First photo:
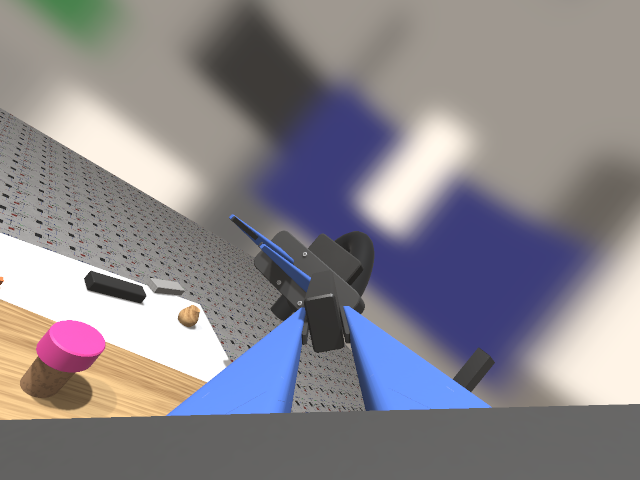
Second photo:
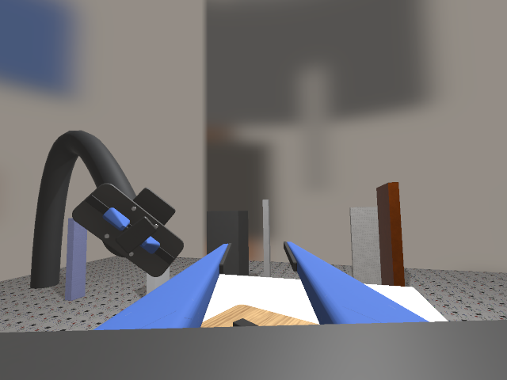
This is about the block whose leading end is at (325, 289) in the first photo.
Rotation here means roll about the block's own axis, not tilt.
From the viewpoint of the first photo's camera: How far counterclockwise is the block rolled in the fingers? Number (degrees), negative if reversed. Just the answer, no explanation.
9
